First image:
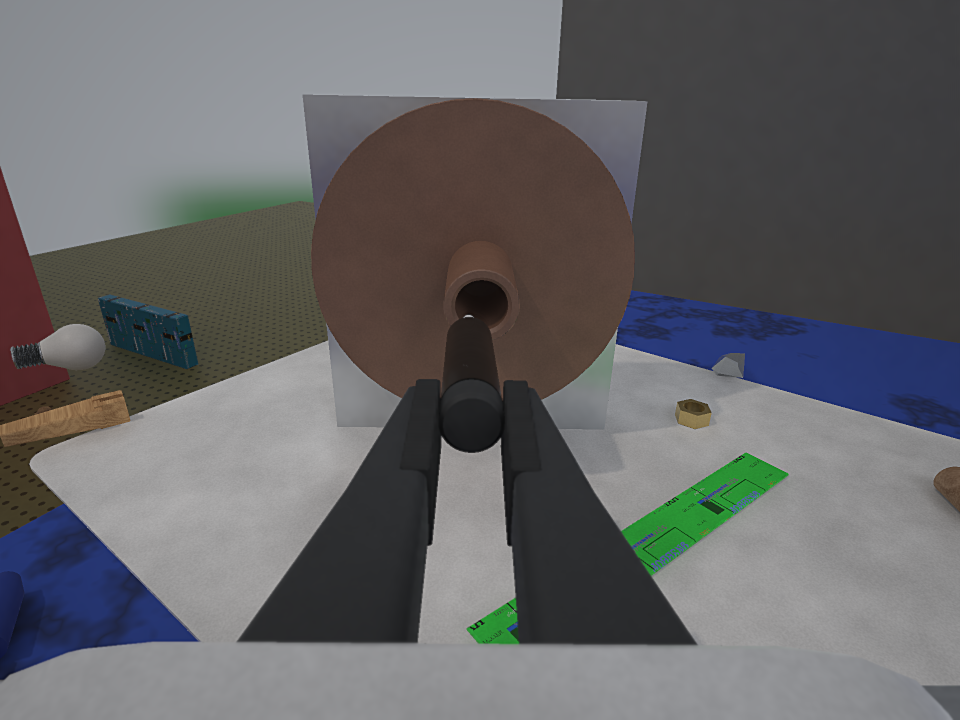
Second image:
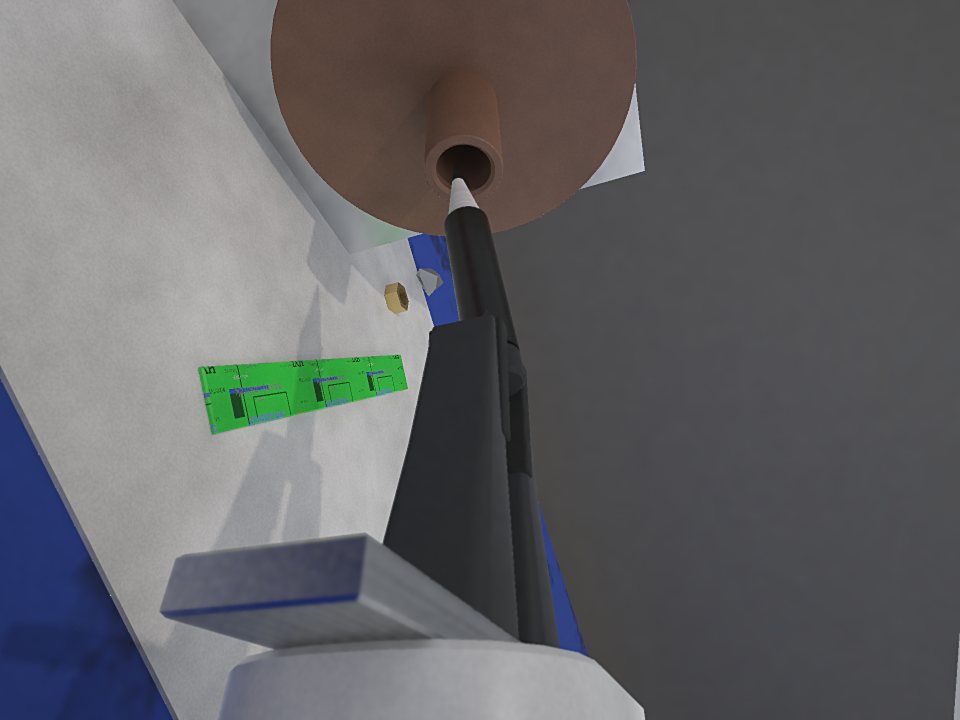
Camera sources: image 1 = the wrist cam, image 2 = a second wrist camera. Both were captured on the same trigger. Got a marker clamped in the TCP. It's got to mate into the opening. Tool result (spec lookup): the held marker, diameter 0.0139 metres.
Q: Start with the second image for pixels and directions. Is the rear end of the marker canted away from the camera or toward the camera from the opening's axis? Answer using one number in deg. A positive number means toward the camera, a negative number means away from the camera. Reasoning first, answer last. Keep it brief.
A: If it were straight, the marker would be seen about 35° from end-on
It's seen about 34° from end-on
Its rear end leans 35 - 34 = 1° toward the camera, so its leading end points away from the camera
Answer: +1
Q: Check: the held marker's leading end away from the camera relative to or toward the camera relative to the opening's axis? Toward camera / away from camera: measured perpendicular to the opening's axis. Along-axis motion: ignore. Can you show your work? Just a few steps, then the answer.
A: The second image: leading end at x=455, y=171, opening at x=463, y=171
The first image: leading end at x=468, y=315, opening at x=481, y=307
Let g be the gap along the axis, d the offset away from the second image's camera, and s the offset to the right in the second image
s ≈ -2.8 mm
In the second image it looks -0.2 mm out along the axis: 0.57 g + 0.82 d + 0.01 s = -0.2
In the first image it looks -4.8 mm across the axis (right is positive): 0.93 d + 0.38 s = -4.8
Solving: g = 5.5 mm, d = -4.0 mm
Answer: toward
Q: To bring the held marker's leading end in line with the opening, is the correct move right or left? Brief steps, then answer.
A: Leading end at x=455, y=171, opening at x=463, y=171
Gap along the axis ≈ 5.5 mm
Pushed straight in, it lands at x=455, y=161
Its miss has a component of 8.0 px left
Scale that way ≈ 2.87 px/mm
Offset = 8.0 / 2.87 = 2.8 mm
Answer: right
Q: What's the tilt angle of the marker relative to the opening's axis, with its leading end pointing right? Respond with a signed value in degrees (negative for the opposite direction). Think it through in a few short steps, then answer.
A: Leading end at x=455, y=171
50 mm back along its center line: x=475, y=271
If it were straight, that would be at x=456, y=275
The difference has a component of 19.4 px right
At about 3.48 px/mm, that's 19.4 / 3.48 = 5.6 mm
Its rear end leans asin(5.6 / 50) = 6° that way, so its leading end points left
Answer: -6
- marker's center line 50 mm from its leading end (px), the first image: x=469, y=361
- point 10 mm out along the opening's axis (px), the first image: x=482, y=316
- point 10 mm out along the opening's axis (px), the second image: x=464, y=189
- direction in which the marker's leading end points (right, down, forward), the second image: [-0.14, -0.78, 0.61]
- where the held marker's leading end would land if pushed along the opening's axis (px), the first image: x=468, y=310
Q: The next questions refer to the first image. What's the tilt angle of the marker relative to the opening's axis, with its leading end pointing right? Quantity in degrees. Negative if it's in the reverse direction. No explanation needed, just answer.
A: -1
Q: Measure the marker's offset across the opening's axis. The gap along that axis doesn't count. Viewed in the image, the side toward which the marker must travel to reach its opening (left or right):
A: Right
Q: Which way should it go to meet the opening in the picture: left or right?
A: Right
